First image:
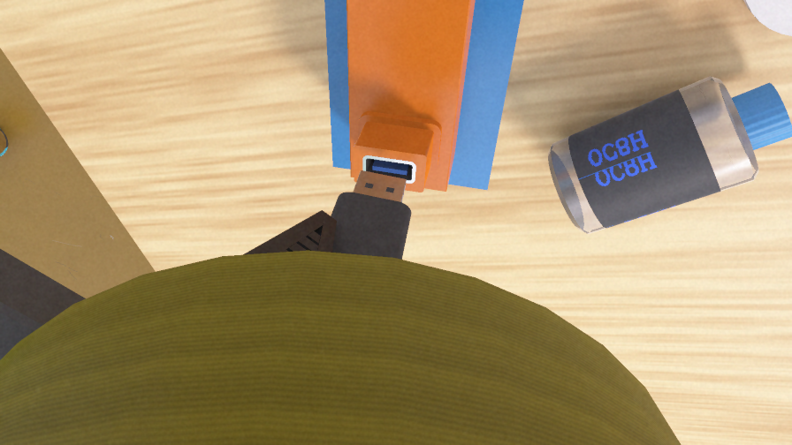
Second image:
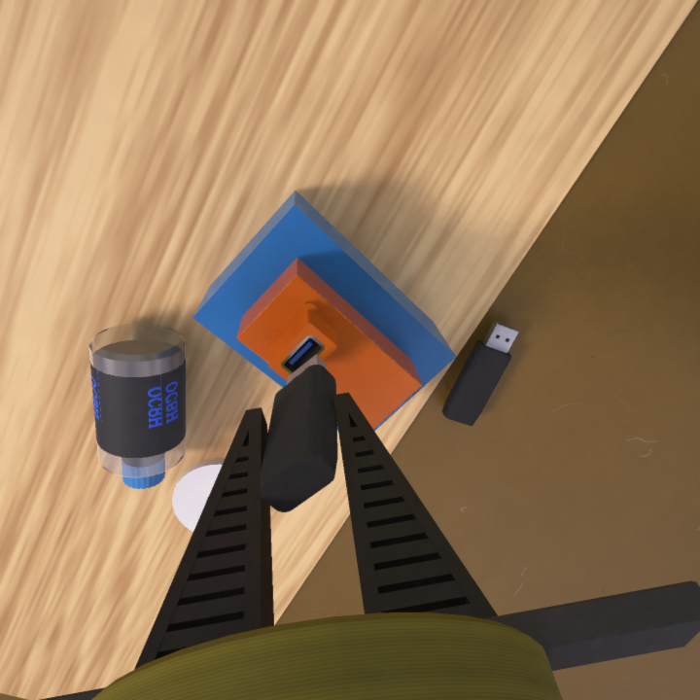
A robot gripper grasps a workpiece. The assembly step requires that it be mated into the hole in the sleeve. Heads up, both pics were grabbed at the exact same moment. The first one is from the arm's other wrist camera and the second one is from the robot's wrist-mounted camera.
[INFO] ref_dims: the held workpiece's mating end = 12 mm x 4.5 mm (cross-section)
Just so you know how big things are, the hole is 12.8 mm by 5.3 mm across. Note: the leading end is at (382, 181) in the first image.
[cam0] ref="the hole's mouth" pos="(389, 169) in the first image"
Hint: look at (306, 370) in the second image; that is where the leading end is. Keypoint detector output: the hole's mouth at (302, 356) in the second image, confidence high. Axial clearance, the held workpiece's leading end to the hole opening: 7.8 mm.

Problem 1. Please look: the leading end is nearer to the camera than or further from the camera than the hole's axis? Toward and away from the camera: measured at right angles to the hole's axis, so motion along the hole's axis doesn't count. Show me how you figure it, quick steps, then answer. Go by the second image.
The second image: leading end at (306, 370), hole at (302, 356)
The first image: leading end at (382, 181), hole at (389, 169)
Let g be the gap along the axis, d the offset away from the second image's camera, and s the offset to the right in the second image
s ≈ 1.2 mm
In the second image it looks 4.3 mm out along the axis: 0.42 g + 0.91 d - 0.01 s = 4.3
In the first image it looks 3.3 mm out along the axis: 0.59 g - 0.69 d - 0.42 s = 3.3
Solving: g = 7.8 mm, d = 1.1 mm
Answer: further

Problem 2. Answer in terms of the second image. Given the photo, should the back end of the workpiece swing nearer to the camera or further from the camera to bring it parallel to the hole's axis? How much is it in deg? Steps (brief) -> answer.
If it were straight, the workpiece would be seen about 26° from end-on
It's seen about 27° from end-on
Its back end leans 27 - 26 = 1° further from the camera, so its leading end points nearer to the camera
Answer: nearer, 1 deg

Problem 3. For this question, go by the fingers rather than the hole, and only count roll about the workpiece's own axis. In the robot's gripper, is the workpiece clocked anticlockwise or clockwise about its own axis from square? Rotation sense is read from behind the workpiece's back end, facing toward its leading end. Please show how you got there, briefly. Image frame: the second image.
Across its leading end, its midline runs from (301, 365) to (311, 375)
Square in the fingers, that would run from (305, 363) to (308, 376)
So it's rolled about 32° anticlockwise
Answer: anticlockwise

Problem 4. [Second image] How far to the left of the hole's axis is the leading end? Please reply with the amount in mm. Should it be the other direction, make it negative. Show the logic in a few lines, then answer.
Leading end at (306, 370), hole at (302, 356)
Gap along the axis ≈ 7.8 mm
Pushed straight in, it lands at (306, 359)
Its miss has a component of 3.9 px to the right
Scale that way ≈ 3.18 px/mm
Offset = 3.9 / 3.18 = 1.2 mm
Answer: -1.2

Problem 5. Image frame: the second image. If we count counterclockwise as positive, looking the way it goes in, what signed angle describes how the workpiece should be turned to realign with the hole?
6°

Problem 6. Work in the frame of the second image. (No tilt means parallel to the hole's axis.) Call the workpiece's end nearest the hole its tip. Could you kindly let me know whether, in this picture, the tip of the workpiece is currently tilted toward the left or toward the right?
The tip is tilted toward the right.

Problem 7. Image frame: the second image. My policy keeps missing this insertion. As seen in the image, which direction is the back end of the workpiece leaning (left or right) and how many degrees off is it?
Left, 3 degrees
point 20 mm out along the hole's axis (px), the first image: (371, 215)
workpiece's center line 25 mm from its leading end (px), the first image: (362, 248)
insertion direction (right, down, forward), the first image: [0.20, -0.63, 0.75]
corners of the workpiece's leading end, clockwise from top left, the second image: (287, 376), (316, 353), (326, 363), (297, 386)
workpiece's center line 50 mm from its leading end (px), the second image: (298, 475)
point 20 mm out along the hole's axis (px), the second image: (302, 385)
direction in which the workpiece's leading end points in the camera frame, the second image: [-0.03, -0.42, 0.91]
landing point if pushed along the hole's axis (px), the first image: (389, 164)
